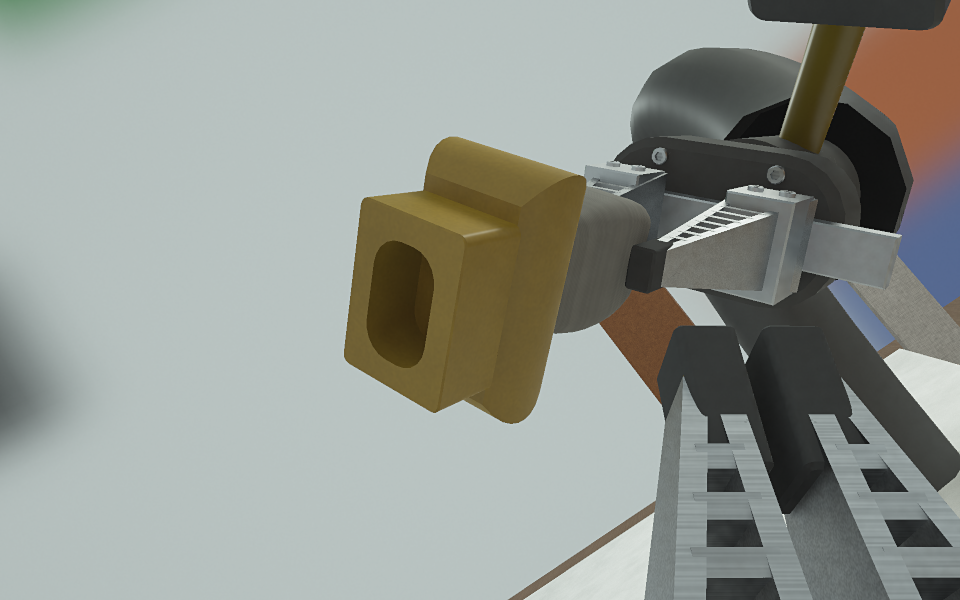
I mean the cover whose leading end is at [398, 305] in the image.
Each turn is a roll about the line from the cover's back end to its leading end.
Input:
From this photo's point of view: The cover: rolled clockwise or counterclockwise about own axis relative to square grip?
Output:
clockwise
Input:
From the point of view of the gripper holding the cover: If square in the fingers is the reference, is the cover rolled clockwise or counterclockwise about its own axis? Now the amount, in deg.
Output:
counterclockwise, 6.0°
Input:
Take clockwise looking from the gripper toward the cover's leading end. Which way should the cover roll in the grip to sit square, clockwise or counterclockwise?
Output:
clockwise
